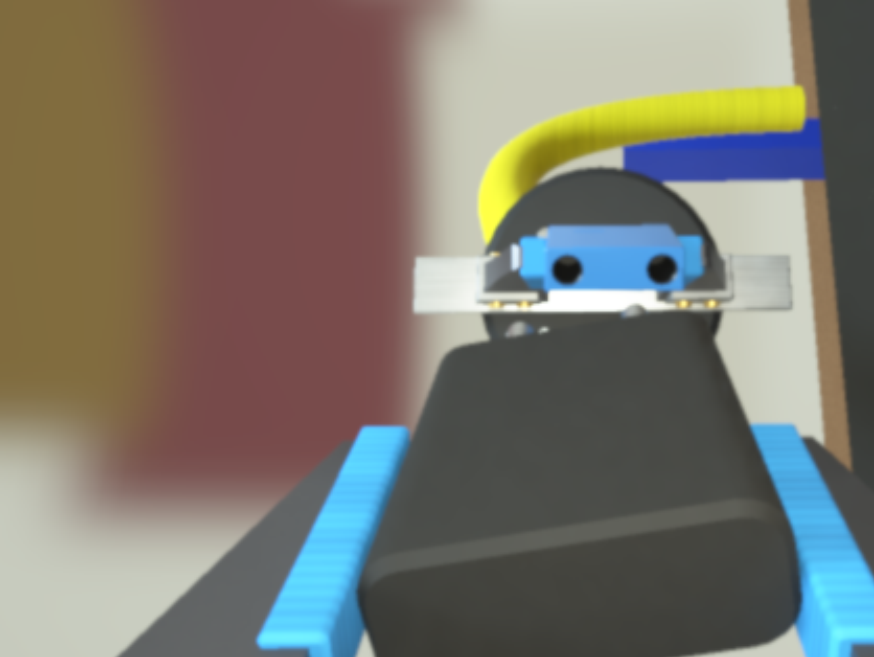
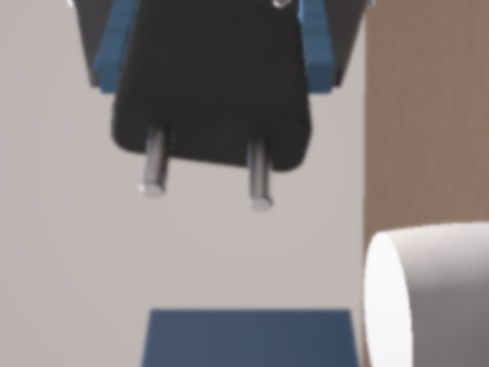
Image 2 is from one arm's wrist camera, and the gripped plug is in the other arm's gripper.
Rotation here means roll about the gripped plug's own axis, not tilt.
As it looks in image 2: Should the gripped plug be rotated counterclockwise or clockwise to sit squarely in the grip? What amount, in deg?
counterclockwise, 10°

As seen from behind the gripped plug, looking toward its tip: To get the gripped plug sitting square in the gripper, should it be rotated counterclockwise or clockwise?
clockwise

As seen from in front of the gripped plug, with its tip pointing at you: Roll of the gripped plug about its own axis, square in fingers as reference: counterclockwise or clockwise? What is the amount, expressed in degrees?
clockwise, 10°

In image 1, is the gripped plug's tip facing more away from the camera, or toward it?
away
